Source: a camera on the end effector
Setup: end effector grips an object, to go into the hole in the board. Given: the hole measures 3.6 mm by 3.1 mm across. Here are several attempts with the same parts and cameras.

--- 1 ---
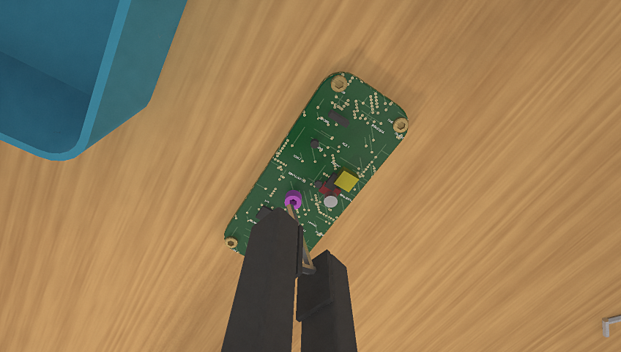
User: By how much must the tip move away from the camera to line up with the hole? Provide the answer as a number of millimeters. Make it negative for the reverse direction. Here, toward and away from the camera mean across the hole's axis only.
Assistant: 1.6
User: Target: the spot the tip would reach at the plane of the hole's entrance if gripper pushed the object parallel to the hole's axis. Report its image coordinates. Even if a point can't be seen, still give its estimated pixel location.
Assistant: [290, 199]
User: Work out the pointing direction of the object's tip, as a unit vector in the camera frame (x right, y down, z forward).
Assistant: [-0.25, -0.57, 0.78]

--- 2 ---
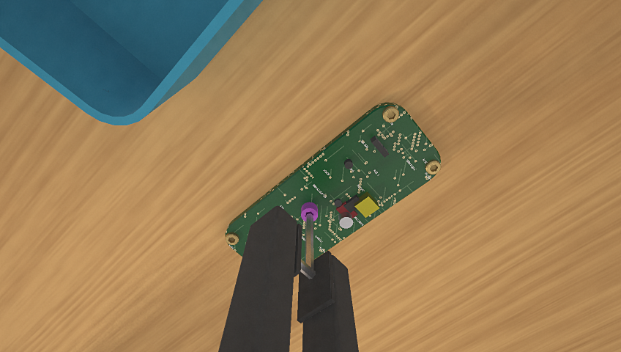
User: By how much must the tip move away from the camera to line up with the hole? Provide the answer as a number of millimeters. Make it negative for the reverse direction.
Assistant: 0.0
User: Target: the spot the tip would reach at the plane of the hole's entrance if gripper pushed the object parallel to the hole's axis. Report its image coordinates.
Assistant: [309, 215]
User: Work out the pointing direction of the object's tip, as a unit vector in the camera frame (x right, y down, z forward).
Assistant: [0.00, -0.46, 0.89]

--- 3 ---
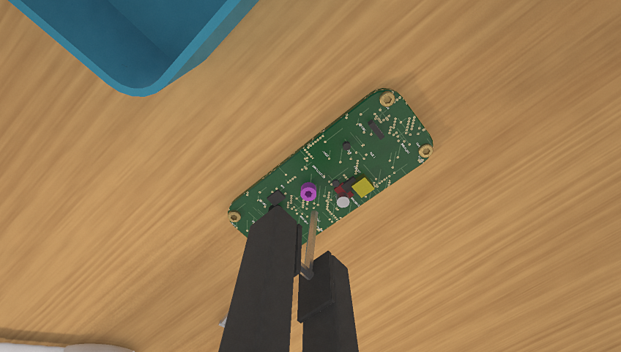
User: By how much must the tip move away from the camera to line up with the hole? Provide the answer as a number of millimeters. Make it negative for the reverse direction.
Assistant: -1.6
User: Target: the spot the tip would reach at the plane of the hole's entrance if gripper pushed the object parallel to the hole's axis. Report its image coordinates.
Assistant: [314, 197]
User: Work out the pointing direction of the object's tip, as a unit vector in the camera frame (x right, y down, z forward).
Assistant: [0.08, -0.52, 0.85]

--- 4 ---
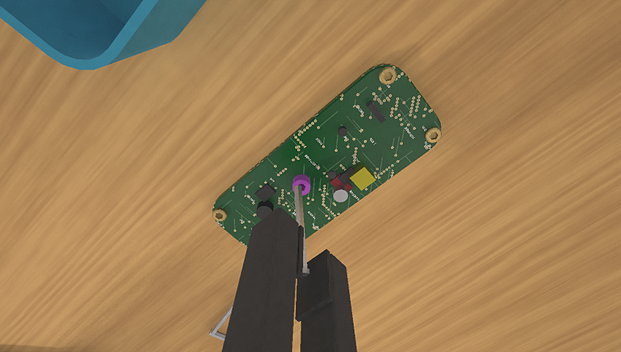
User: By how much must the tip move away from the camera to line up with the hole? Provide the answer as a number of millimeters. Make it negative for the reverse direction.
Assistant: 1.3
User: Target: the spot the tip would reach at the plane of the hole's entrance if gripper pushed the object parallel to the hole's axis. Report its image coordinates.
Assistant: [297, 184]
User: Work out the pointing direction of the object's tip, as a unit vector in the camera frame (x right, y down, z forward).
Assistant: [-0.07, -0.85, 0.53]
